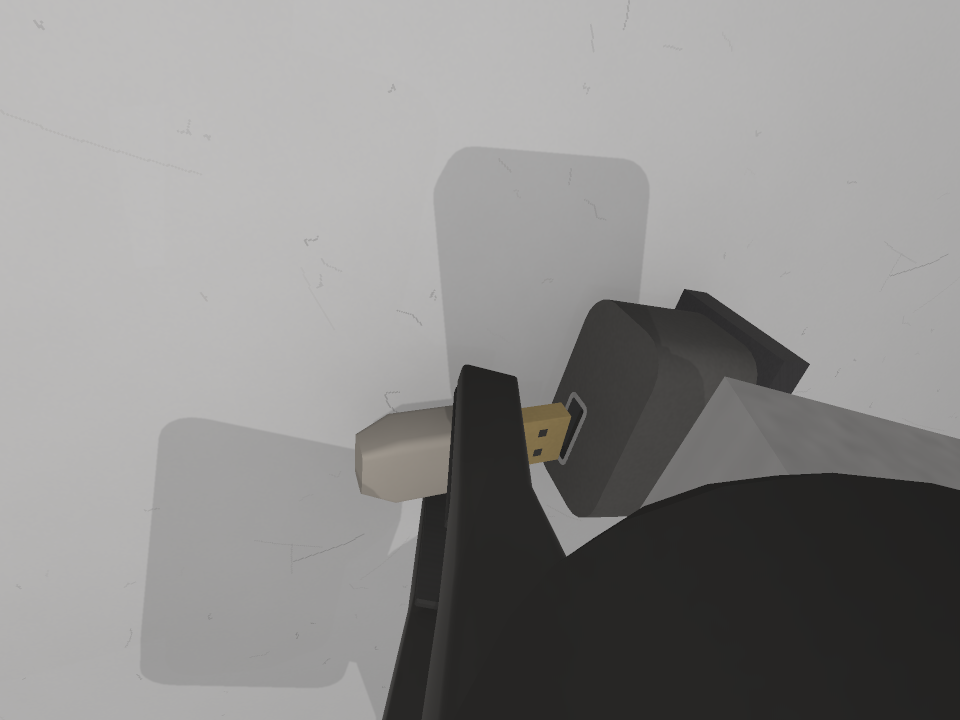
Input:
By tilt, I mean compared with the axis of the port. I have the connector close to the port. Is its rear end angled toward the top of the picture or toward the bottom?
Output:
Bottom
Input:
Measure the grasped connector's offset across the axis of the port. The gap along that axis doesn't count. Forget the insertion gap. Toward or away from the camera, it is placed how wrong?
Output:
Too far away from the camera
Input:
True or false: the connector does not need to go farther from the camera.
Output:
True
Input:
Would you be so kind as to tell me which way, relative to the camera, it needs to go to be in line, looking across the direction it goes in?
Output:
Toward the camera
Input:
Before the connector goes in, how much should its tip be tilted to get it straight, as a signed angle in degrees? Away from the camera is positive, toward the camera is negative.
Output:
+1.9°
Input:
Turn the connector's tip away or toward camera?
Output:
away
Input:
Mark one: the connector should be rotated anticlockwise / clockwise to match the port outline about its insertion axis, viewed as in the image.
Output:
anticlockwise
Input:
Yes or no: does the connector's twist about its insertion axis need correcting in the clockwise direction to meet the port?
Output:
No
